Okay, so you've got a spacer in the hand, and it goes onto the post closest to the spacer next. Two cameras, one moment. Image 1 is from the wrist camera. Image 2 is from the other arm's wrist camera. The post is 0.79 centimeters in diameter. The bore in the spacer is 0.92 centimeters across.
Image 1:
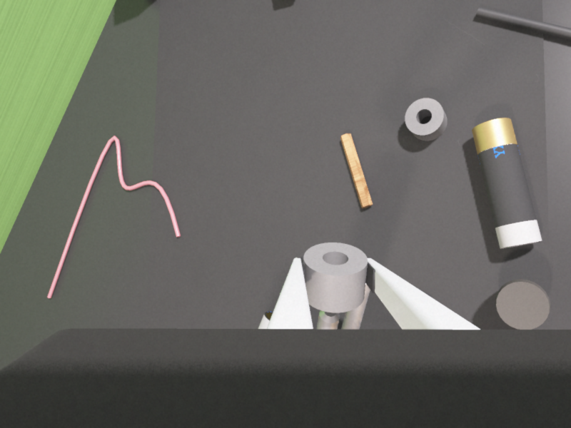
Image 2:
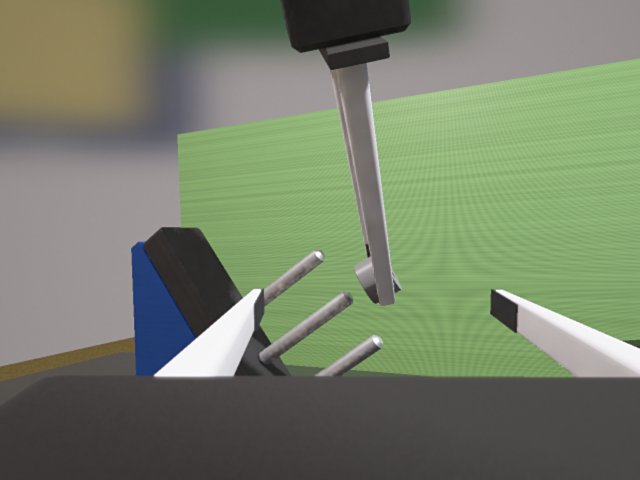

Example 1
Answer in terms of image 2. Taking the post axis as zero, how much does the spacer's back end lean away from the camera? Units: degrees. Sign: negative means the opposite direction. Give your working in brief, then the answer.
If it were straight, the spacer would be seen about 72° from end-on
It's seen about 82° from end-on
Its back end leans 82 - 72 = 10° away from the camera, so its leading end points toward the camera
So: +10

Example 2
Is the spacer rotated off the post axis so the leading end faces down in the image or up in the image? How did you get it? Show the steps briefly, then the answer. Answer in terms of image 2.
Leading end at [364, 285]
10 mm back along its center line: [381, 275]
If it were straight, that would be at [379, 274]
The difference has a component of 2.3 px down in the image
At about 1.96 px/mm, that's 2.3 / 1.96 = 1.2 mm
Its back end leans asin(1.2 / 10) = 7° that way, so its leading end points up in the image
So: up

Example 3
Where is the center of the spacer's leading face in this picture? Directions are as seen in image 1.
[333, 294]

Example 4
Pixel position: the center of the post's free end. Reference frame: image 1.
[330, 312]

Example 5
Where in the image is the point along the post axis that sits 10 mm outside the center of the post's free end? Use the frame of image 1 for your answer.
[334, 293]

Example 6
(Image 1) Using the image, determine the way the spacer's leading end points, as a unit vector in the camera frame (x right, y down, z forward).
[0.00, 0.90, 0.44]

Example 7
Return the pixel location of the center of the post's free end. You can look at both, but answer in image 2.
[350, 295]

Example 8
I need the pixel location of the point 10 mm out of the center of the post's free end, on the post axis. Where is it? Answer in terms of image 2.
[365, 284]

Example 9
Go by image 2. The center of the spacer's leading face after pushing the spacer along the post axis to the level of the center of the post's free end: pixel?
[350, 295]

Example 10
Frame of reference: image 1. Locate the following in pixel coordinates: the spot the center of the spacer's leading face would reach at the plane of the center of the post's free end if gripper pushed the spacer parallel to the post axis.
[329, 311]
